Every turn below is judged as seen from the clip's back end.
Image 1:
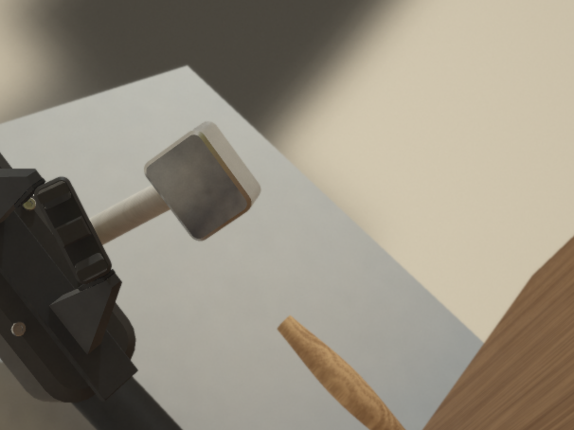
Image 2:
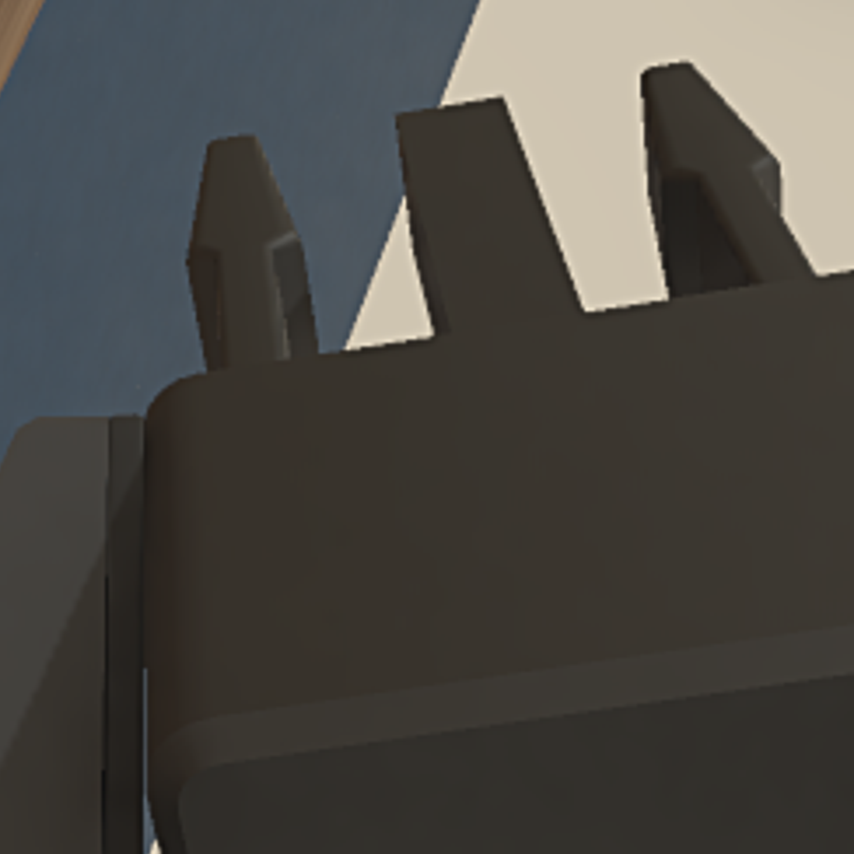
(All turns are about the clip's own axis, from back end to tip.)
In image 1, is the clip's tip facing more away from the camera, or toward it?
Toward

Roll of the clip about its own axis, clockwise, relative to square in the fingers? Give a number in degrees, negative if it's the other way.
-10
